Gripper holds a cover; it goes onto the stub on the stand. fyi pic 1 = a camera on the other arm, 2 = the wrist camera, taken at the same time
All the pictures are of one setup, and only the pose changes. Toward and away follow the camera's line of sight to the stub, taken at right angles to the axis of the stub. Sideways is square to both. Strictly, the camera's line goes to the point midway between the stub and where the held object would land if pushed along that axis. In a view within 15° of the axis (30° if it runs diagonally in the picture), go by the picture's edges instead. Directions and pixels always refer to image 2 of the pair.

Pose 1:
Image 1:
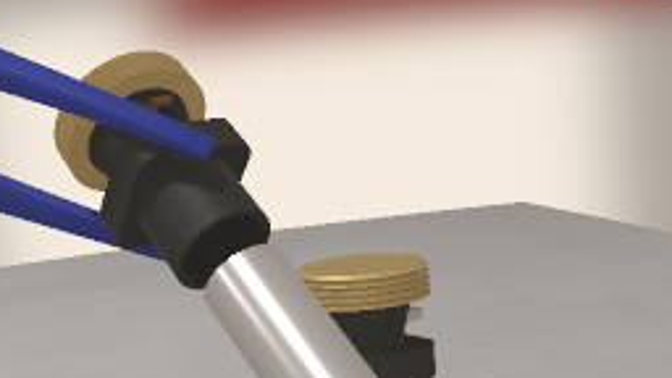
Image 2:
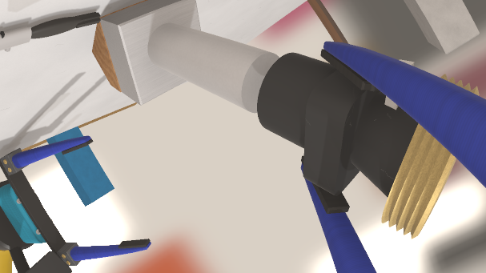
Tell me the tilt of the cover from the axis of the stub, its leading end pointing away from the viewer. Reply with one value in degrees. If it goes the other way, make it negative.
0
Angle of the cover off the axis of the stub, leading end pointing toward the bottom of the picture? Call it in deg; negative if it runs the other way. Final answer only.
0
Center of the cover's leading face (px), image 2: (283, 92)
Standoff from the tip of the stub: 9.6 mm

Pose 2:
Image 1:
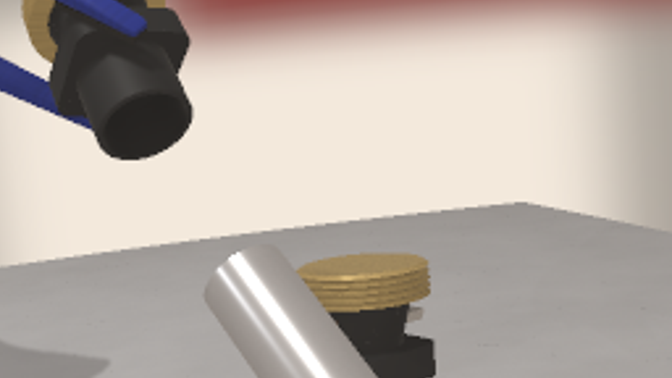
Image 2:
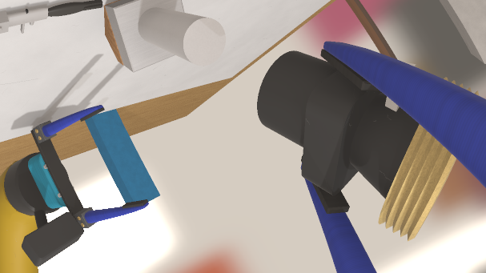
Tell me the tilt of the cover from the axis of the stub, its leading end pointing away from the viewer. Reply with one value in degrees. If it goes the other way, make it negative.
-10
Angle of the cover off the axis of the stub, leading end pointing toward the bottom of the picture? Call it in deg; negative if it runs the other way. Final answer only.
0
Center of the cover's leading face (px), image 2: (284, 90)
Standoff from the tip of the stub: 56.1 mm

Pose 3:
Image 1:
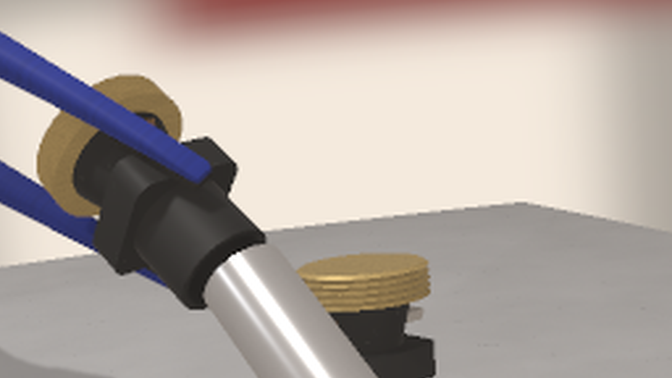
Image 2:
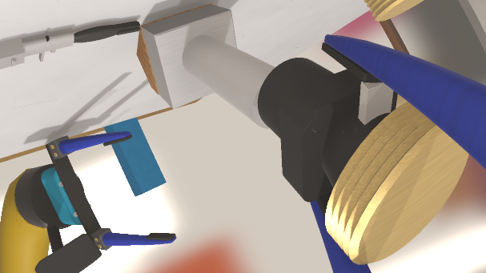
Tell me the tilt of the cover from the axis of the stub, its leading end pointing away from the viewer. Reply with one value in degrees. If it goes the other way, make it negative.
6
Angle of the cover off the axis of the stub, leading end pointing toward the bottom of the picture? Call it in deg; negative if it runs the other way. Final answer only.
-5
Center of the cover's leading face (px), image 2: (291, 94)
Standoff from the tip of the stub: 7.9 mm

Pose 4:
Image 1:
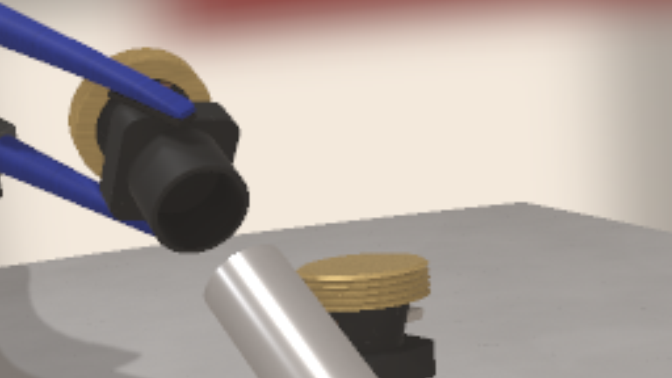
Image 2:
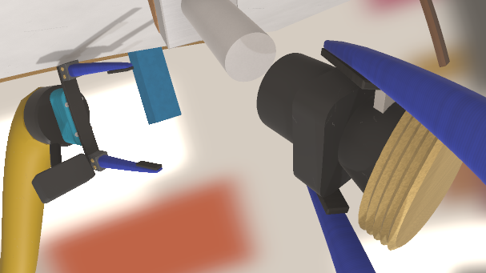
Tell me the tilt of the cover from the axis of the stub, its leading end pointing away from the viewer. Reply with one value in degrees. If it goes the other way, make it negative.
2
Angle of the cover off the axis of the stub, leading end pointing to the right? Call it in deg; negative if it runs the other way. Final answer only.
-16
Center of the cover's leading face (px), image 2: (287, 91)
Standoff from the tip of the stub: 25.9 mm

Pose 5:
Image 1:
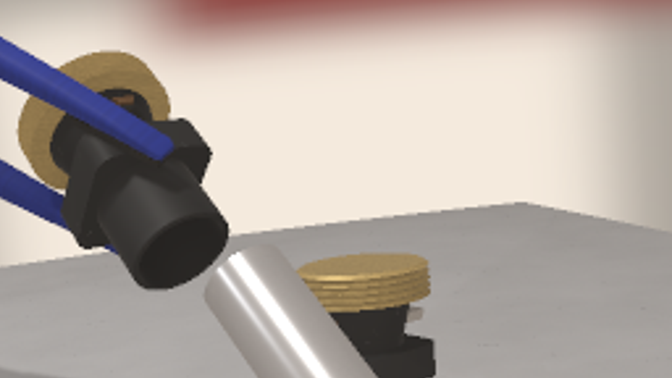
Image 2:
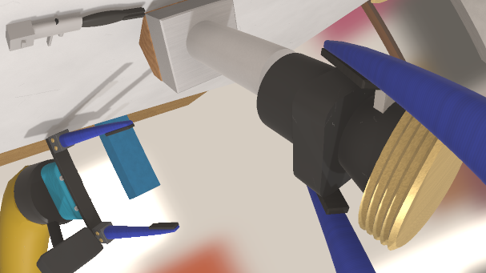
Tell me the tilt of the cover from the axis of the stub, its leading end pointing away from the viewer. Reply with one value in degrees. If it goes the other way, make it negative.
-1
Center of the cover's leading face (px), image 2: (287, 91)
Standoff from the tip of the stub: 14.7 mm
